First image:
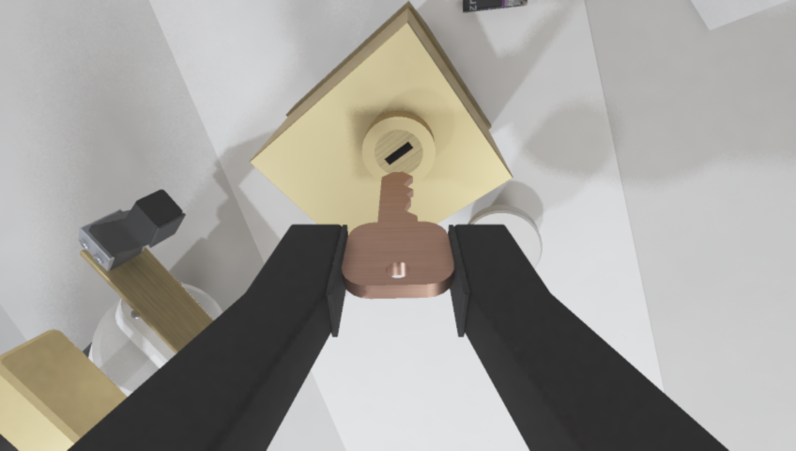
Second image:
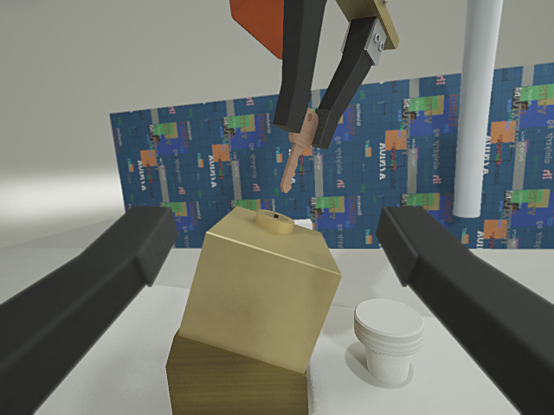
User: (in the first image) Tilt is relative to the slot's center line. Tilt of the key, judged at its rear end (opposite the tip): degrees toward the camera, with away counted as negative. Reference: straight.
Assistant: 2°
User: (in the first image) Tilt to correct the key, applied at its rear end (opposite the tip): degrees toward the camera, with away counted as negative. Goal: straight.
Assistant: -2°
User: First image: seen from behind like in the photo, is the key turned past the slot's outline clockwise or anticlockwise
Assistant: clockwise
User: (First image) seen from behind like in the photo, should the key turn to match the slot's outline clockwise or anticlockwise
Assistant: anticlockwise
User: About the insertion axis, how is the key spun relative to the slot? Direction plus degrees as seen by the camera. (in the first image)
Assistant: CW 37°
